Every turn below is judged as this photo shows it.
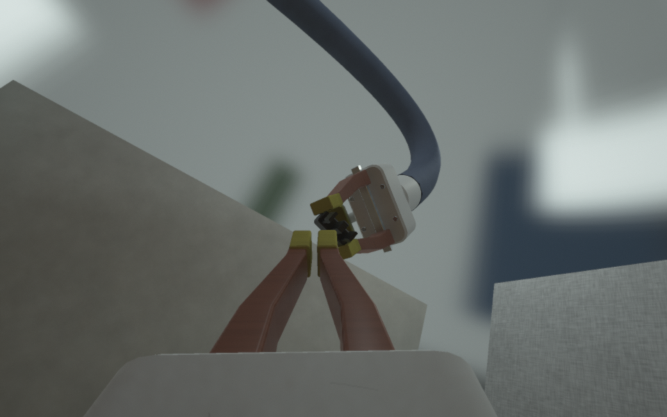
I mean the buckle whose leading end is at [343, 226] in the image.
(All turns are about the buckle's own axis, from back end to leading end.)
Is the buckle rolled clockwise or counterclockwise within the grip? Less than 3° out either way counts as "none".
Counterclockwise

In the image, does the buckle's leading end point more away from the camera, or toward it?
Toward

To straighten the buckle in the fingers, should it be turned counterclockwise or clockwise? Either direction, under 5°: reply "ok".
Clockwise
